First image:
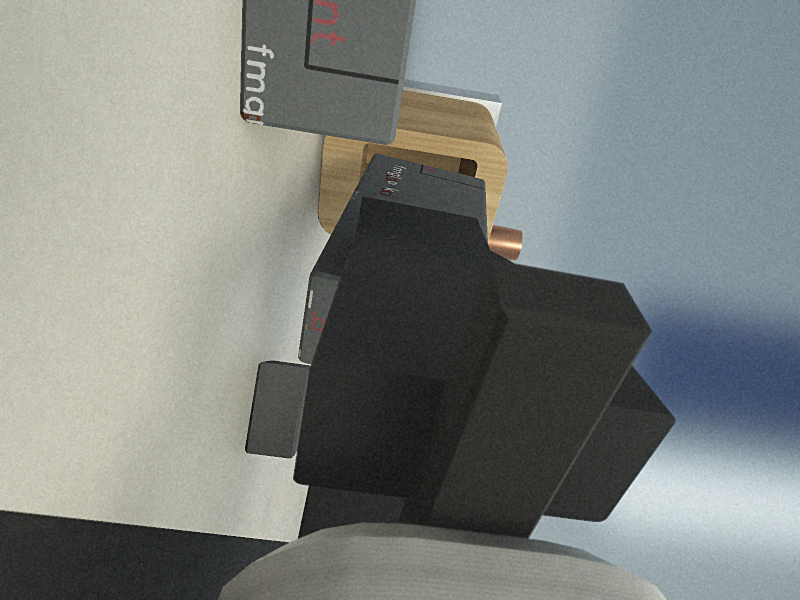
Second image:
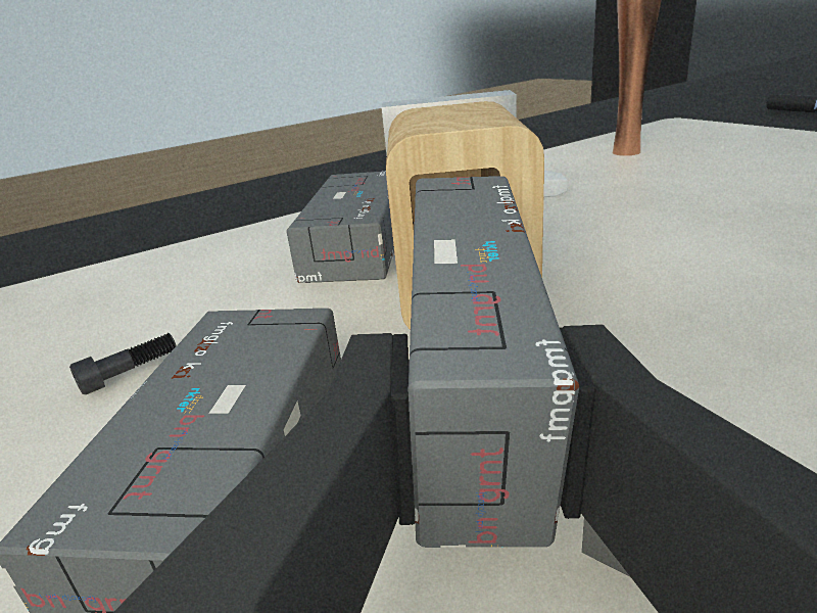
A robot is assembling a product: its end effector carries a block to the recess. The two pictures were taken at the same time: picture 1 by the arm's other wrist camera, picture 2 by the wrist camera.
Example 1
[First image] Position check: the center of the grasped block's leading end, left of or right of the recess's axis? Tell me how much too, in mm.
2.0 mm right

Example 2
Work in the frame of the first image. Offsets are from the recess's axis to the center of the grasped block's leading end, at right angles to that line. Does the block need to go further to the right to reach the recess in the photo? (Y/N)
N

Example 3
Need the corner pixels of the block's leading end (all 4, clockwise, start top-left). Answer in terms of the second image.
(418, 180), (504, 177), (498, 296), (422, 297)

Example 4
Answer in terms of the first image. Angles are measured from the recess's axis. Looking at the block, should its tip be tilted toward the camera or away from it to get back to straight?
toward

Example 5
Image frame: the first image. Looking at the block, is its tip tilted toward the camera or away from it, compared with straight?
away

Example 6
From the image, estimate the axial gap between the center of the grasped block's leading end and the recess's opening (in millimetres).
8.5

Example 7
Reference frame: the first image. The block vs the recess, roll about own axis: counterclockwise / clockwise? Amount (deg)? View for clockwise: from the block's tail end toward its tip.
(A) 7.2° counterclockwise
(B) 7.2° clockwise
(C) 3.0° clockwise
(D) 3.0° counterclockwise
C

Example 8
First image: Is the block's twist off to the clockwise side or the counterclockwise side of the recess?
clockwise

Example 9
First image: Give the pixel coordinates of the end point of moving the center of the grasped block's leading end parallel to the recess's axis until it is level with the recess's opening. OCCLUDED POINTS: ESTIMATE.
(421, 187)

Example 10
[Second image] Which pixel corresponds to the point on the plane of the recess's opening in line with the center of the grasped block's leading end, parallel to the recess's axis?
(457, 230)

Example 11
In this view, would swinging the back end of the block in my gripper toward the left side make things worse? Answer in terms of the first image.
Yes

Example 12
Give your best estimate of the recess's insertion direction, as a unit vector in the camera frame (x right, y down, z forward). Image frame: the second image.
[-0.02, -0.46, 0.89]

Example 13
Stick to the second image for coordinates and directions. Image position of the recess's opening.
(457, 237)

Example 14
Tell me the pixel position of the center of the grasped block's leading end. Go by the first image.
(421, 199)

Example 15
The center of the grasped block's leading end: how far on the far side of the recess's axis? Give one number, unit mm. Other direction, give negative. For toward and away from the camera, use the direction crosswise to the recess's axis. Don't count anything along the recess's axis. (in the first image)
0.4

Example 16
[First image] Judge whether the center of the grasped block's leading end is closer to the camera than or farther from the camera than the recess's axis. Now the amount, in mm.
0.4 mm farther

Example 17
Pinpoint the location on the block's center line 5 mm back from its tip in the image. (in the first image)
(420, 205)

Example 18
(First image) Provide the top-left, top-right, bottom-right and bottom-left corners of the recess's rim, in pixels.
(363, 142), (479, 160), (462, 227), (355, 211)

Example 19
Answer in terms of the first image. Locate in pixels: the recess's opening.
(415, 186)

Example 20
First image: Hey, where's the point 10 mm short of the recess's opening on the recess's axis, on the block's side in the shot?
(415, 200)

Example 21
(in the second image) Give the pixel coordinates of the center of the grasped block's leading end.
(460, 241)
